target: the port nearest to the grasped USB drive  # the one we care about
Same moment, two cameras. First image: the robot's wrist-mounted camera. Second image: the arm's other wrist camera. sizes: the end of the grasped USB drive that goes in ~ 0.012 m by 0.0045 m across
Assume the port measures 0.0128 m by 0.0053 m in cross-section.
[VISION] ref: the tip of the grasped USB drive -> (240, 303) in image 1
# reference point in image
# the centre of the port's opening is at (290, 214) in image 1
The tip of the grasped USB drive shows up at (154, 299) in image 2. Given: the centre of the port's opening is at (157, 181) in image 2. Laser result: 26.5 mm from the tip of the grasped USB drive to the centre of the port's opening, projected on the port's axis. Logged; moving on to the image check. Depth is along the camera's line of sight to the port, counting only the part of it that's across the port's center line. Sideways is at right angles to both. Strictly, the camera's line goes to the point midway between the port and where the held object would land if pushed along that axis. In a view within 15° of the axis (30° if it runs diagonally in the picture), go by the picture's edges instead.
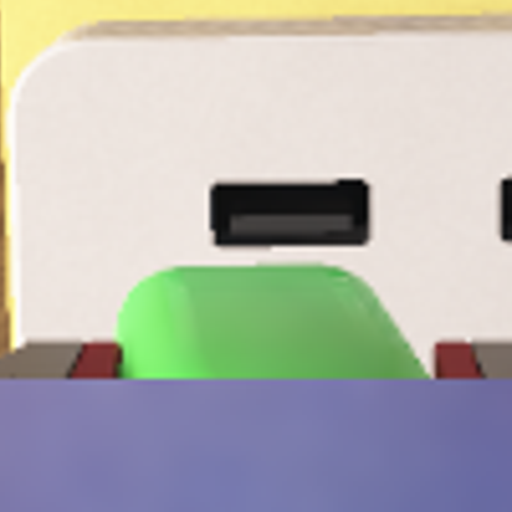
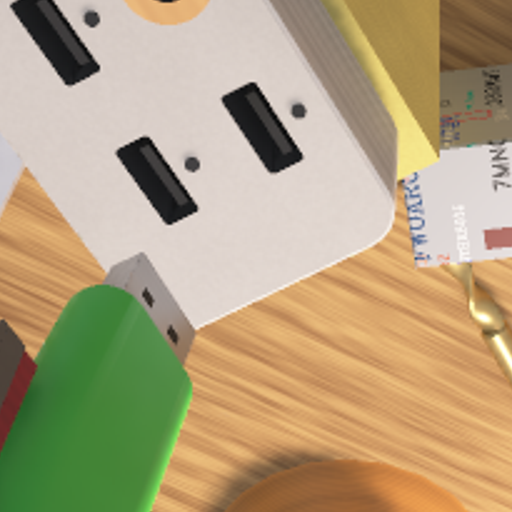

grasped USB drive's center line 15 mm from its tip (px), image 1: (253, 339)
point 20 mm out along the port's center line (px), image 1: (289, 250)
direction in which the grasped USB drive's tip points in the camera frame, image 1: [-0.08, -0.16, 0.98]
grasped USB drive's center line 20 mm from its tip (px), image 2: (111, 392)
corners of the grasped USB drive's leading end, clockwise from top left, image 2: (110, 266), (143, 250), (198, 333), (165, 347)
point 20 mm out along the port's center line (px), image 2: (128, 258)
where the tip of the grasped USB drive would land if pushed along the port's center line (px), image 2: (190, 192)
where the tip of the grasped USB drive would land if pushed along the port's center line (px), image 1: (248, 249)
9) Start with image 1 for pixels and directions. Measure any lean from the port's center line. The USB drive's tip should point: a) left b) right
b
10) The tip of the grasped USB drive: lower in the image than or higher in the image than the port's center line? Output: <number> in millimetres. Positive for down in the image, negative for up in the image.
3
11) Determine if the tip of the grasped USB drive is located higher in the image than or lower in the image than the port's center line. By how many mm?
lower, 3 mm
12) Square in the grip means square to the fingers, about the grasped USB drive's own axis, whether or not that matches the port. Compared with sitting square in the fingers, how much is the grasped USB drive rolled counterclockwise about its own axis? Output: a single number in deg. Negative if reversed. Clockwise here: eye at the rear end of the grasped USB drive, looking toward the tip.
0
